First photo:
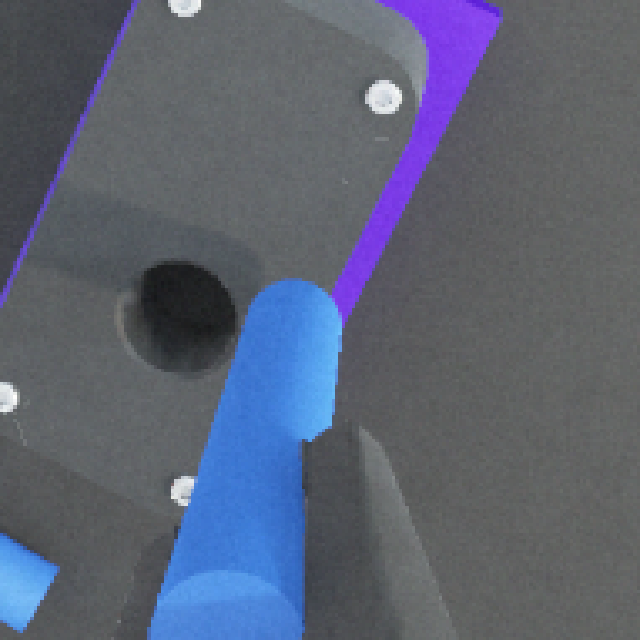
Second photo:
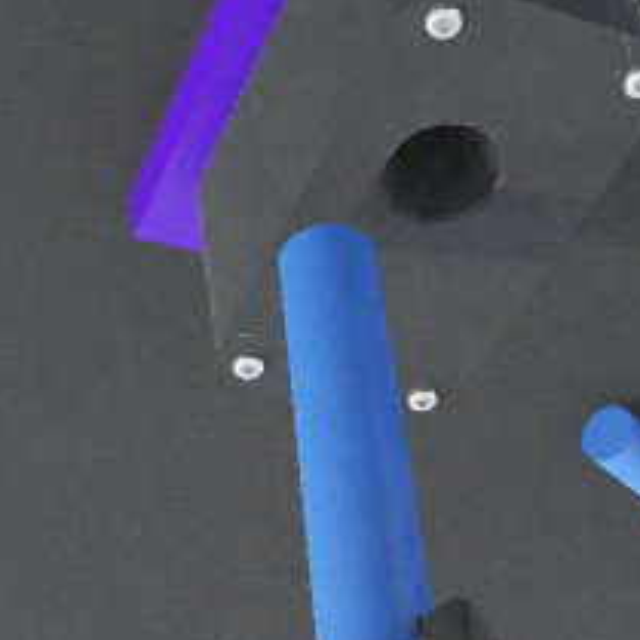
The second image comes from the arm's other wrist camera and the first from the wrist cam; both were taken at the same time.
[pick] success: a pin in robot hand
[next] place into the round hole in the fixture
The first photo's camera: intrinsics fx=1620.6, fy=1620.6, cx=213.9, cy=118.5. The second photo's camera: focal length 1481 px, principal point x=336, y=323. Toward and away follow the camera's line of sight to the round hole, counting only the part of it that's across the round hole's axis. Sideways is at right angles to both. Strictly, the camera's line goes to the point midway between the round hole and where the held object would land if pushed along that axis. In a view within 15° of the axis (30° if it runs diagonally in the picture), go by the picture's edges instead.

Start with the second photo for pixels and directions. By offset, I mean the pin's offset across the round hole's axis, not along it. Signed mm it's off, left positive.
17.3 mm
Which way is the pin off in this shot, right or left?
It's off to the left.
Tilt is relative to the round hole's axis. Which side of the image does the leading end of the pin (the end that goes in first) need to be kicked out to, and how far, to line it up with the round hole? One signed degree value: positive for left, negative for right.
4°
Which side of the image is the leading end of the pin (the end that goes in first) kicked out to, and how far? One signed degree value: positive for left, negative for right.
-4°
